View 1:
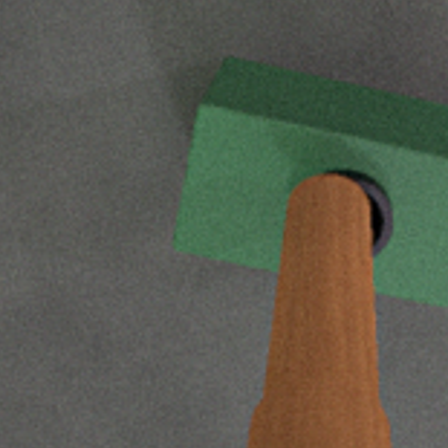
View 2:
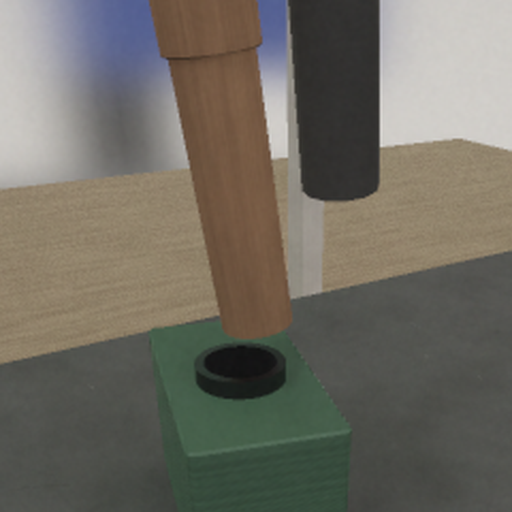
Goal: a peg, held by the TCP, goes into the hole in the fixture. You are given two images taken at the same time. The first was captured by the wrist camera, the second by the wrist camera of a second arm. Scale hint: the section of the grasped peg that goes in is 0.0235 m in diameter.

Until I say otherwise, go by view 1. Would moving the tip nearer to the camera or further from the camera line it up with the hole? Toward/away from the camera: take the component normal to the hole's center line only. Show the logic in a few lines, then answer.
View 1: tip at (328, 210), hole at (343, 222)
View 2: tip at (257, 322), hole at (240, 361)
Let g be the gap along the axis, d the offset away from view 1's camera, and s the offset to the right in view 1
s ≈ -4.5 mm
In view 1 it looks -3.8 mm out along the axis: 0.45 g + 0.89 d + 0.02 s = -3.8
In view 2 it looks 12.5 mm out along the axis: 0.9 g - 0.19 d - 0.39 s = 12.5
Solving: g = 10.0 mm, d = -9.2 mm
=> Further
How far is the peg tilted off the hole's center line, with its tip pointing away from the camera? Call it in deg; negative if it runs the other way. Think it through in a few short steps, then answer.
Tip at (328, 210)
50 mm back along its center line: (323, 332)
If it were straight, that would be at (328, 308)
The difference has a component of 24.5 px further from the camera
At about 3.86 px/mm, that's 24.5 / 3.86 = 6.3 mm
Its rear end leans asin(6.3 / 50) = 7° that way, so its tip points nearer to the camera
=> -7
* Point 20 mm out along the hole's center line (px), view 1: (345, 255)
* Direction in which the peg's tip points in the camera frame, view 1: [0.04, -0.44, 0.90]
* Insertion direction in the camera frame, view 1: [0.02, -0.33, 0.95]
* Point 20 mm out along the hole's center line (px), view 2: (237, 302)
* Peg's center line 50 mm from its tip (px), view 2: (230, 160)
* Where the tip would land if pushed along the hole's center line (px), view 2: (258, 350)
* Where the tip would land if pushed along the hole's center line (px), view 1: (328, 195)
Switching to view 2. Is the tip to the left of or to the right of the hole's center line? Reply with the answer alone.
Right
